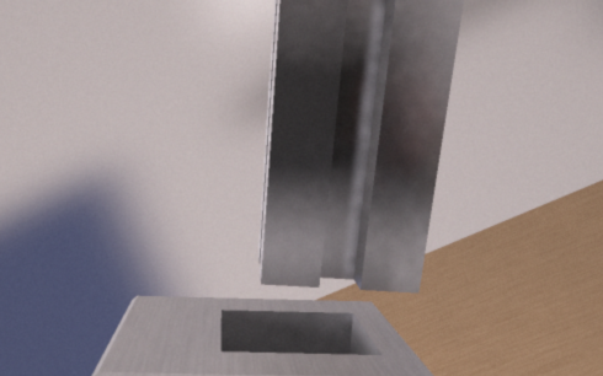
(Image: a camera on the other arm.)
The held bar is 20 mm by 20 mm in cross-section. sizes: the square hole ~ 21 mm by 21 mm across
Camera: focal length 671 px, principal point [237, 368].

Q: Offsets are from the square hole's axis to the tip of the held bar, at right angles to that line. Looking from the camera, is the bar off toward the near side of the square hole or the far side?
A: Far side
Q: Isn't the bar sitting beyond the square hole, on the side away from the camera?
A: Yes
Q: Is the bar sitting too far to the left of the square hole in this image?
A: No
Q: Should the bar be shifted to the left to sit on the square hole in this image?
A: Yes
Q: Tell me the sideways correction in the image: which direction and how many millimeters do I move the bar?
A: Left, 4.6 mm
